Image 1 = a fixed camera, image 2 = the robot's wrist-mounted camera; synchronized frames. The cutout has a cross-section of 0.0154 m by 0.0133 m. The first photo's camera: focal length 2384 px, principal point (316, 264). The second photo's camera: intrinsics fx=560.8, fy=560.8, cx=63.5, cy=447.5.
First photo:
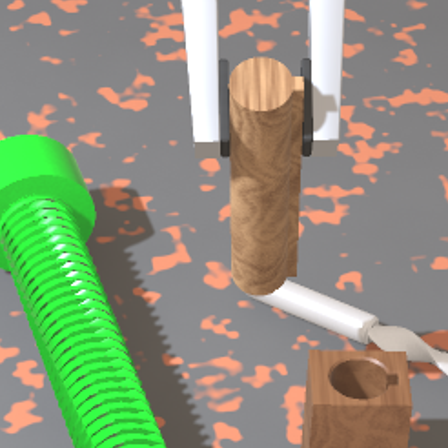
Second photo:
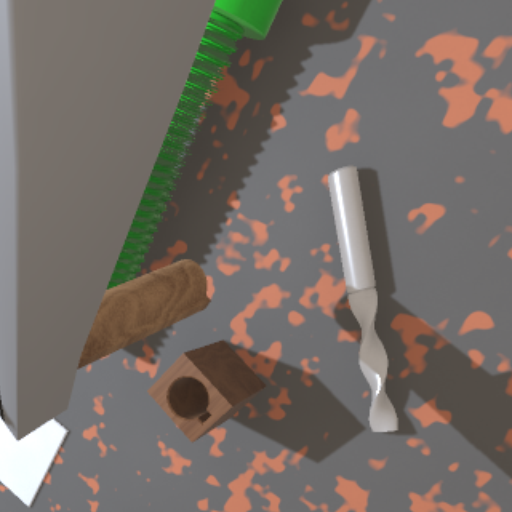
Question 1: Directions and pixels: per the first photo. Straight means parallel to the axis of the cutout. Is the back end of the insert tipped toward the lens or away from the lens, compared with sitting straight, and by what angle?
Toward the lens, 22°
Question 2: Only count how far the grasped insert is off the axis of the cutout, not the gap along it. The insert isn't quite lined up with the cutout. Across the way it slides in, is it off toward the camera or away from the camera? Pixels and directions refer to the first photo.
away
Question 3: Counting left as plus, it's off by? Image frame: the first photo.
24.8 mm
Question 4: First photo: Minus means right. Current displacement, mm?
24.8 mm
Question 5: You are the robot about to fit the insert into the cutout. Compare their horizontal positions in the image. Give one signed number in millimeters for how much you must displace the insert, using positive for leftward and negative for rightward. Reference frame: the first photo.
-24.8 mm
